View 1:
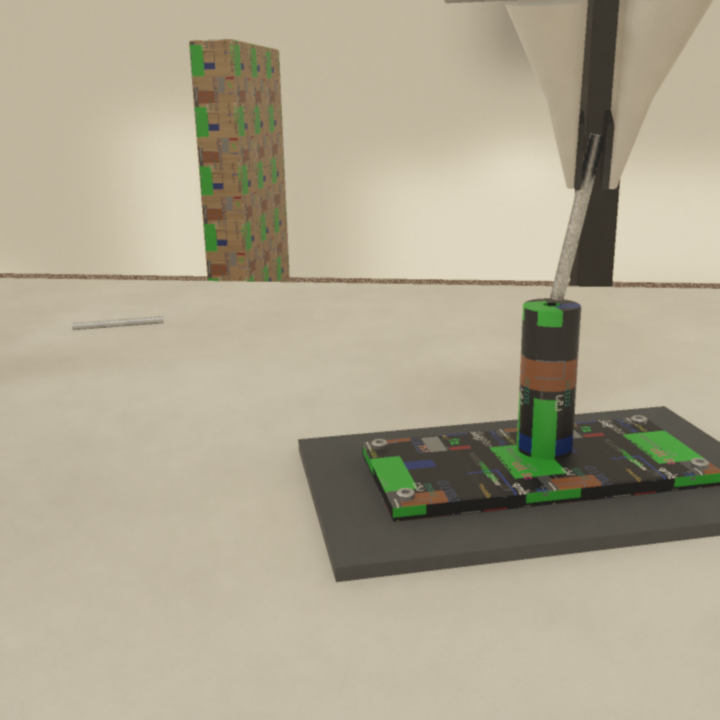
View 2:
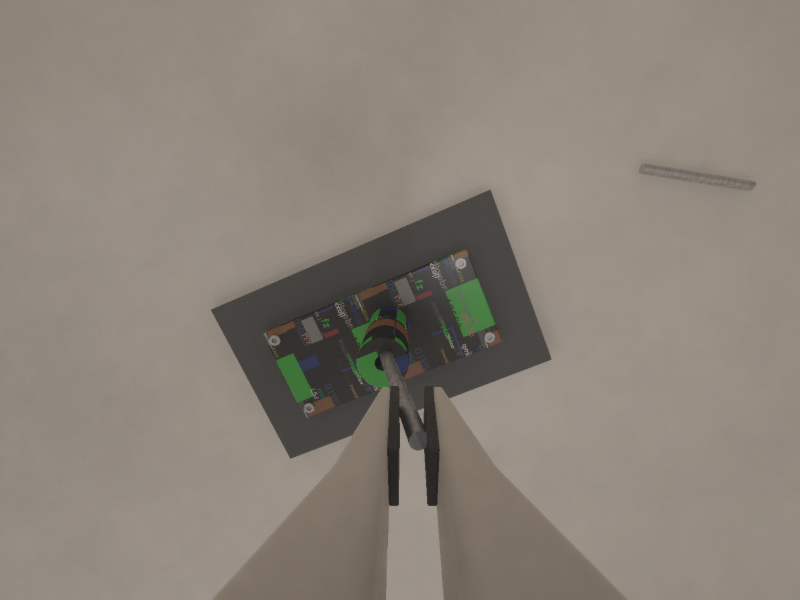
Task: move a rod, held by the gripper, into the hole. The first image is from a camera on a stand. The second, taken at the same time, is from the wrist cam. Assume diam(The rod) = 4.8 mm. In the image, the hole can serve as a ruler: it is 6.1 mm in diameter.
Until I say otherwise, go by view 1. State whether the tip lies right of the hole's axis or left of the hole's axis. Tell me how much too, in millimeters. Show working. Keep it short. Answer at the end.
Tip at [556, 298], hole at [551, 304]
Gap along the axis ≈ 1.5 mm
Pushed straight in, it lands at [556, 302]
Its miss has a component of 4.4 px right
Scale that way ≈ 2.98 px/mm
Offset = 4.4 / 2.98 = 1.5 mm
Answer: right, 1.5 mm
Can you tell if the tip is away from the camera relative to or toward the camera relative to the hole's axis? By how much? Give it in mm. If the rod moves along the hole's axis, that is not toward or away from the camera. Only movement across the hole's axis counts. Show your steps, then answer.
View 1: tip at [556, 298], hole at [551, 304]
View 2: tip at [386, 357], hole at [382, 363]
Let g be the gap along the axis, d the offset away from view 1's camera, and s the offset to the right in view 1
s ≈ 1.5 mm
In view 1 it looks 2.1 mm out along the axis: 0.97 g + 0.23 d = 2.1
In view 2 it looks -2.4 mm out along the axis: 0.37 g - 0.92 d - 0.13 s = -2.4
Solving: g = 1.5 mm, d = 3.0 mm
Answer: away, 3.0 mm
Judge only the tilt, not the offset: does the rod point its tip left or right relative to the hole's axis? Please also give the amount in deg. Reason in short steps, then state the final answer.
Tip at [556, 298]
50 mm back along its center line: [593, 151]
If it were straight, that would be at [564, 149]
The difference has a component of 28.9 px right
At about 3.16 px/mm, that's 28.9 / 3.16 = 9.1 mm
Its tail end leans asin(9.1 / 50) = 10° that way, so its tip points left
Answer: left, 10°
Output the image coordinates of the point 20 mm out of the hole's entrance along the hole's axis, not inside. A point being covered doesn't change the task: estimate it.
[555, 246]
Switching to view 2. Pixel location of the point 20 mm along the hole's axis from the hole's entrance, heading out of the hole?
[378, 385]
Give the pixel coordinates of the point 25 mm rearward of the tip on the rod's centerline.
[397, 385]
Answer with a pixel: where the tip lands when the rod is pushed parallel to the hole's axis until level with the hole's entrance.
[386, 355]
